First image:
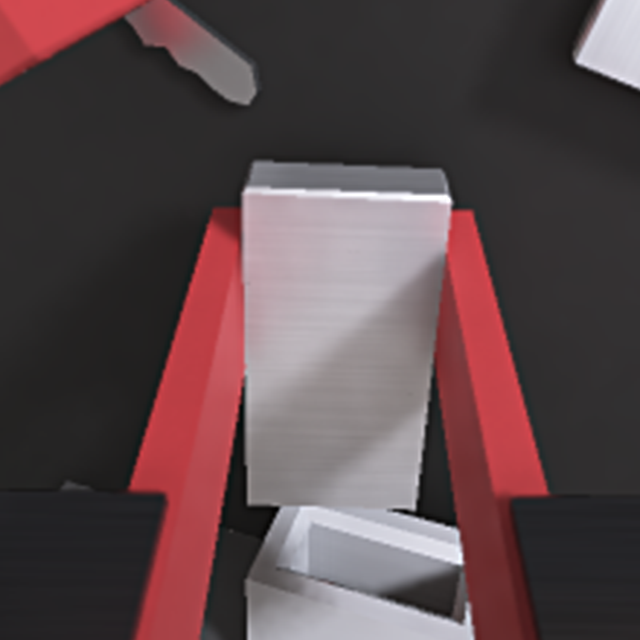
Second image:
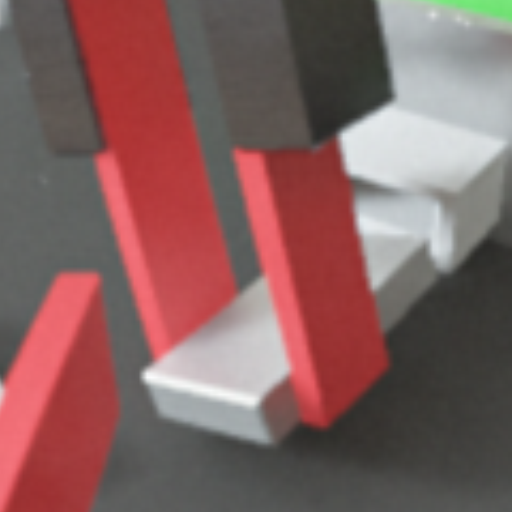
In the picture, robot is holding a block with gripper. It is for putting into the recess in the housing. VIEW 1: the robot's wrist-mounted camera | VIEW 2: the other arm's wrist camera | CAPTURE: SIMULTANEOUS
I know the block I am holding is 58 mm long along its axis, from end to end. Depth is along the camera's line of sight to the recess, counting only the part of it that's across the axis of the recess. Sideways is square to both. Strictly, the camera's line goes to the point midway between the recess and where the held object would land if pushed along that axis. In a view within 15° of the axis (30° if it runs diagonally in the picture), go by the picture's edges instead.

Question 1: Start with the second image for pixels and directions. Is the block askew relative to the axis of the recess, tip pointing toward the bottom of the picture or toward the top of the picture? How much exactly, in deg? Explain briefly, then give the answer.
Tip at (379, 251)
50 mm back along its center line: (231, 385)
If it were straight, that would be at (234, 391)
The difference has a component of 5.5 px toward the top of the picture
At about 5.67 px/mm, that's 5.5 / 5.67 = 1.0 mm
Its back end leans asin(1.0 / 50) = 1° that way, so its tip points toward the bottom of the picture
=> down, 1°
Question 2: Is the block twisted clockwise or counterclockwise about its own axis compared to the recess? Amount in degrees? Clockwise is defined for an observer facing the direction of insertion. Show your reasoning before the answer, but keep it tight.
Across its tip, its midline runs from (375, 233) to (384, 268)
Matched to the recess, that would run from (380, 235) to (379, 267)
So it's rolled about 17° counterclockwise
=> counterclockwise, 17°
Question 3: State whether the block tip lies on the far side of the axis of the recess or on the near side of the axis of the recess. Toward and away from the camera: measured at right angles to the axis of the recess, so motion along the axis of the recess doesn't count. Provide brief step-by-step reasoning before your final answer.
The second image: tip at (379, 251), recess at (375, 207)
The first image: tip at (331, 486), recess at (376, 558)
Let g be the gap along the axis, d the offset away from the second image's camera, and s the offset downward in the second image
s ≈ 7.7 mm
In the second image it looks 5.4 mm out along the axis: 0.69 g + 0.72 d - 0.02 s = 5.4
In the first image it looks -8.5 mm across the axis (right is positive): 0.73 d - 0.69 s = -8.5
Solving: g = 12.6 mm, d = -4.4 mm
=> near side
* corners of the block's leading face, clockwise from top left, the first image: (256, 464), (407, 469), (411, 509), (251, 504)
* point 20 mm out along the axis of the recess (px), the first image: (384, 471)
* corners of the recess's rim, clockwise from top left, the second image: (322, 170), (431, 207), (429, 245), (323, 207)
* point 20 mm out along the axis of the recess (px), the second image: (325, 251)
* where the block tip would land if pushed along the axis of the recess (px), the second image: (409, 222)
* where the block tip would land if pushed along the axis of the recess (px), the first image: (329, 540)
